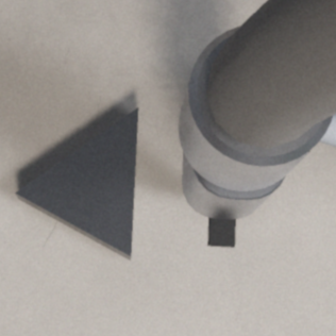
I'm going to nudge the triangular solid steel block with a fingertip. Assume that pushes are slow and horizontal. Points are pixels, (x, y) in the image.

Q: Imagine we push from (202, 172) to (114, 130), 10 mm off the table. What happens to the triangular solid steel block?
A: It slides, and turns counterclockwise by about 20° (seen from above).
